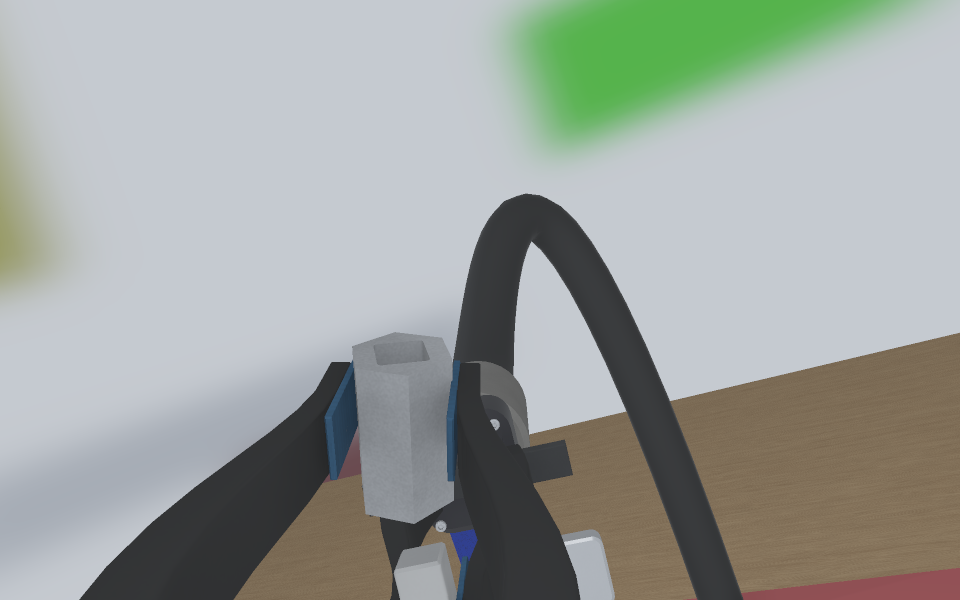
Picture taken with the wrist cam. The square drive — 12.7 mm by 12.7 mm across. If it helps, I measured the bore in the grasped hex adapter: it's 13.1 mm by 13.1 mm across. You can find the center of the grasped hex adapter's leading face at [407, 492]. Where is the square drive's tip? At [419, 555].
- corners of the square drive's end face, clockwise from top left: [403, 550], [441, 542], [436, 560], [395, 569]
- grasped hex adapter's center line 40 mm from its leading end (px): [401, 361]
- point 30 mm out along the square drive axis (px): [393, 448]
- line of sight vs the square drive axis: 67°
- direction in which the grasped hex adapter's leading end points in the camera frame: [0.00, 0.94, 0.34]
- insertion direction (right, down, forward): [0.23, 0.97, 0.04]
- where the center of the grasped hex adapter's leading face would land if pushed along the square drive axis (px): [420, 545]
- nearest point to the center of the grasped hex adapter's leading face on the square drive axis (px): [406, 500]
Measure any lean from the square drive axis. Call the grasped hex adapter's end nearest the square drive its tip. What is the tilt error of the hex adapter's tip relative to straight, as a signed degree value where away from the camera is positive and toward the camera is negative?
+20°
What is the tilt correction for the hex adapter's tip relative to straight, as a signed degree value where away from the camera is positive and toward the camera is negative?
-20°
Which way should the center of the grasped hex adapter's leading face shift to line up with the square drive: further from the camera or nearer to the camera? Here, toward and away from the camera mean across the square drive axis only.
nearer
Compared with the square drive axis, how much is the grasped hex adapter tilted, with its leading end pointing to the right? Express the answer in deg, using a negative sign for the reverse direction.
-9
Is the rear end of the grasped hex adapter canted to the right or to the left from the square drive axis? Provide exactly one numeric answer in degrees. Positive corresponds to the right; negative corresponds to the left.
+9
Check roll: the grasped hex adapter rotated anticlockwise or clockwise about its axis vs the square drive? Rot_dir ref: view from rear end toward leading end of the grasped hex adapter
anticlockwise
